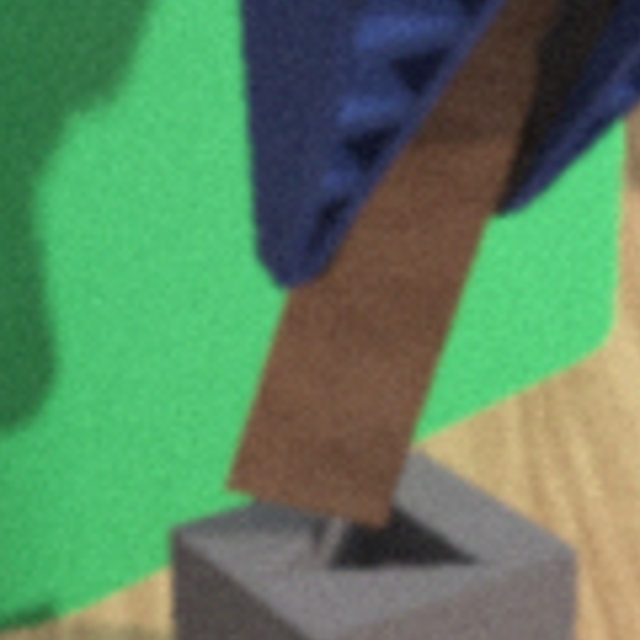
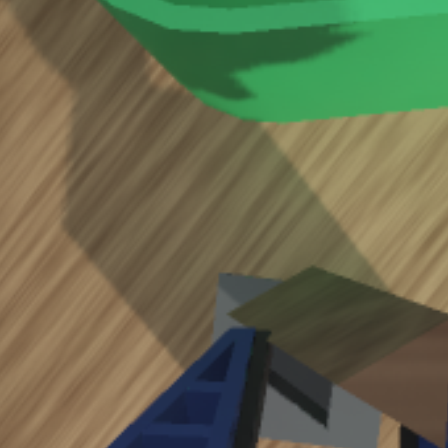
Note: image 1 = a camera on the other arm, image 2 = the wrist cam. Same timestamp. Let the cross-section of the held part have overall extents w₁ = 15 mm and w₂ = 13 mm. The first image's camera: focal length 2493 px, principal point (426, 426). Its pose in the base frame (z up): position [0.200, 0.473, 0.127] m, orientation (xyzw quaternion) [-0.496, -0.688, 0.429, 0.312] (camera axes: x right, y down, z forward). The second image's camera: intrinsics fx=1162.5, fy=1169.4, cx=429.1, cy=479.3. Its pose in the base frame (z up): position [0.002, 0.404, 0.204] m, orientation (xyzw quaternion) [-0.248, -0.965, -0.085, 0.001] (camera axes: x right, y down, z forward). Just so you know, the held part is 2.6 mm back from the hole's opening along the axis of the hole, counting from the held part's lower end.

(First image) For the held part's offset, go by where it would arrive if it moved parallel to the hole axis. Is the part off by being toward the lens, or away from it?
Away from the lens, 4 mm.

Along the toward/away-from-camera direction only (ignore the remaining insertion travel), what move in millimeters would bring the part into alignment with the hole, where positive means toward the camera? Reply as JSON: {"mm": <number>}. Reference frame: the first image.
{"mm": 4}

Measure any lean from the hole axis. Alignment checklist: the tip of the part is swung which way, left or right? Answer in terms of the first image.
left

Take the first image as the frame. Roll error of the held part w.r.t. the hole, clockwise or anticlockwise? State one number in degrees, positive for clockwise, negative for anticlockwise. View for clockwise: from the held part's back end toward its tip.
-5.3

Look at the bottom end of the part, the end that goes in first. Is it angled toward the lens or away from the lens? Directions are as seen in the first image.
toward

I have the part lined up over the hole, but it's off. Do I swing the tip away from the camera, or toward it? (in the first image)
Away from the camera.
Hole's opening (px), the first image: (371, 538)
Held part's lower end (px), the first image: (296, 491)
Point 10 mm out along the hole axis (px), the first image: (371, 436)
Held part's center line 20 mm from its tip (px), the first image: (365, 284)
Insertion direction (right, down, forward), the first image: [0.00, 0.90, 0.44]
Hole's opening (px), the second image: (299, 364)
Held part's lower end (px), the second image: (282, 314)
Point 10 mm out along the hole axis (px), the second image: (294, 368)
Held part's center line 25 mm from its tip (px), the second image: (329, 340)
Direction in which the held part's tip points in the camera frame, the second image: [-0.36, -0.26, 0.89]
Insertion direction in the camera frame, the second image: [-0.04, -0.16, 0.99]
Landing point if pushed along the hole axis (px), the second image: (283, 314)
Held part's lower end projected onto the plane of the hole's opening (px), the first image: (296, 516)
